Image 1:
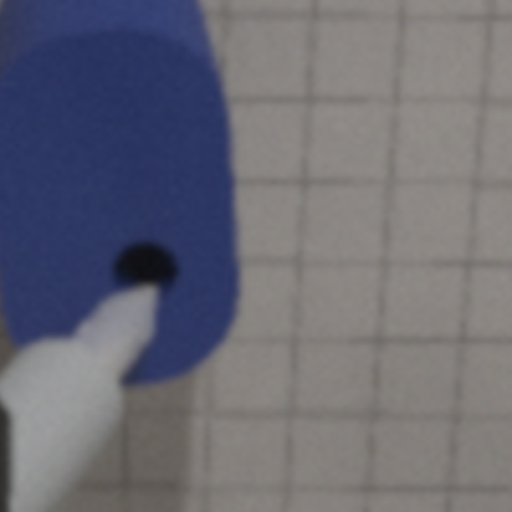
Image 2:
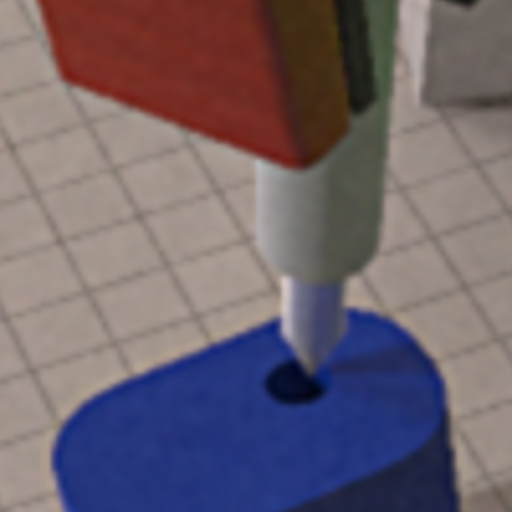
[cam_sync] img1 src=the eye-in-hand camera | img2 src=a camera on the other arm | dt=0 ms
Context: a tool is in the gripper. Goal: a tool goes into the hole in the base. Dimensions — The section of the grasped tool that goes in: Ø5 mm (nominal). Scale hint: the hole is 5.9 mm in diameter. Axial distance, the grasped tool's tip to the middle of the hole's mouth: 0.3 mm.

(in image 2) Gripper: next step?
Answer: Tilt the tool's rear end 6° to the left and 20° away from the viewer, pivoting on its leading end. Move the tool 1 mm to the left and 1 mm toward the viewer. Then guide it straight in.
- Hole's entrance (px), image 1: (145, 272)
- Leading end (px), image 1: (151, 289)
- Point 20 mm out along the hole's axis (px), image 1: (156, 368)
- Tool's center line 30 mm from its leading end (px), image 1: (32, 434)
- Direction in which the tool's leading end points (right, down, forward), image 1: [0.35, -0.35, 0.87]
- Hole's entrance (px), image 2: (298, 381)
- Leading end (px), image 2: (312, 369)
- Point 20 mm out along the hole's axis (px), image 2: (267, 199)
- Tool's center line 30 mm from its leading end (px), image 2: (320, 182)
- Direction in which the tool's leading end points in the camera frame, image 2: [-0.14, 0.39, 0.91]
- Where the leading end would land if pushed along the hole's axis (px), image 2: (312, 371)
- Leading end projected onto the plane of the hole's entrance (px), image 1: (151, 288)
